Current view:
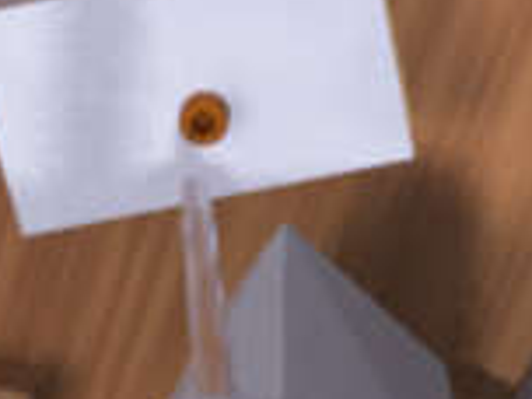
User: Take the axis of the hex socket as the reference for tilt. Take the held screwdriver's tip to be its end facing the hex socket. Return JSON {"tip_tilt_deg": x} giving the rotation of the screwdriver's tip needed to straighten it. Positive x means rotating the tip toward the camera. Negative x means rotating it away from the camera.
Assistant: {"tip_tilt_deg": -6}

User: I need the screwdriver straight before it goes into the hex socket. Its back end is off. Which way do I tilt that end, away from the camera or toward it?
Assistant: Toward the camera.

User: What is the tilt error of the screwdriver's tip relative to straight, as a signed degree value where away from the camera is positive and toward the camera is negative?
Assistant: -6°

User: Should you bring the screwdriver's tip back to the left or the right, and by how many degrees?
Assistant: The right, 8°

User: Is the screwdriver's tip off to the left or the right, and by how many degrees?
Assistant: The left, 8°

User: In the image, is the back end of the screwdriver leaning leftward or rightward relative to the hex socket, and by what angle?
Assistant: Rightward, 8°

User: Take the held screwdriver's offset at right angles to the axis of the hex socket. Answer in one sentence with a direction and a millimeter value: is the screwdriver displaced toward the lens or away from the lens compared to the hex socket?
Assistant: It is displaced 1.4 mm toward the lens.

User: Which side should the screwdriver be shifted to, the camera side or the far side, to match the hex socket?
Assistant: The far side, 1.4 mm.

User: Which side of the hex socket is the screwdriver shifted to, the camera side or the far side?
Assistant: The camera side, 1.4 mm.
